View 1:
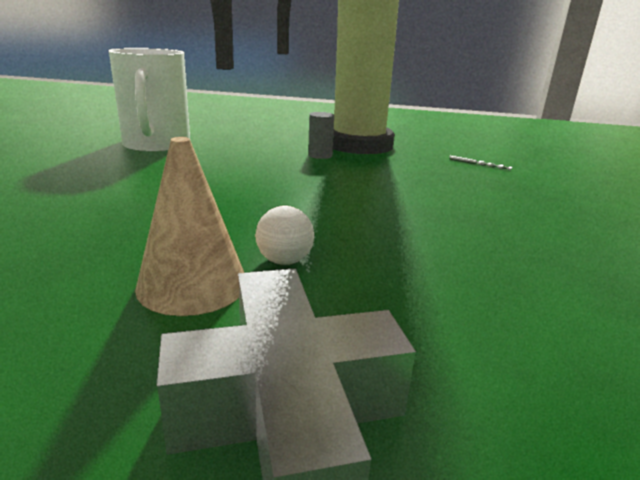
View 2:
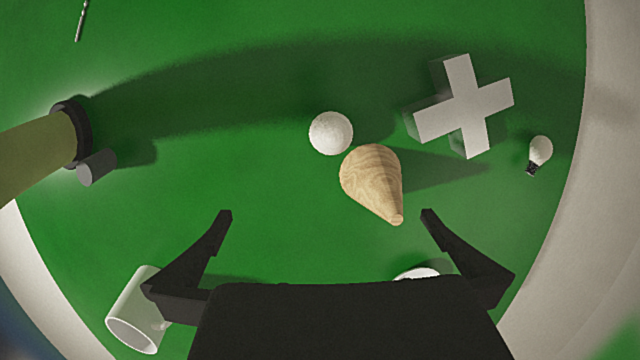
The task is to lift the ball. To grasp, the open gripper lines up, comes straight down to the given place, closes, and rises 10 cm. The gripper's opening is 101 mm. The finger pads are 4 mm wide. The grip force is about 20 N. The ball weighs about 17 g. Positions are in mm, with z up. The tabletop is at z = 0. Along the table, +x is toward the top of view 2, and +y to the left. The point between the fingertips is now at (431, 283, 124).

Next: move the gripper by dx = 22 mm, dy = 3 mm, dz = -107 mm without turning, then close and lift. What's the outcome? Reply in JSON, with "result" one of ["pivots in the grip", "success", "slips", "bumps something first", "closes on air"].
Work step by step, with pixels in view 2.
Open fingertips: (259, 129) and (373, 130)
Their height above the table: 18 mm
Way in: clear.
The fingers overlap it by 20 mm from their tips.
Width at the pads: 37 mm
Once gripped, the pads press on it about 5° from head-on.
Weight: about 17 g
Center of mass: (331, 133), 3 mm horizontally from the middle of where it's gripped
The pads can hold that.
Answer: {"result": "success"}

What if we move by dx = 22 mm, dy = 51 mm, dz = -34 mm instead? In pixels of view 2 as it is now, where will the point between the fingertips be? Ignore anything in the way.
(241, 157)

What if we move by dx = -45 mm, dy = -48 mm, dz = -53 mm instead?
(383, 227)

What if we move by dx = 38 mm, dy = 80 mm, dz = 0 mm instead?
(169, 149)

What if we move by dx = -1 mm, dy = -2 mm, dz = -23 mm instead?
(330, 197)
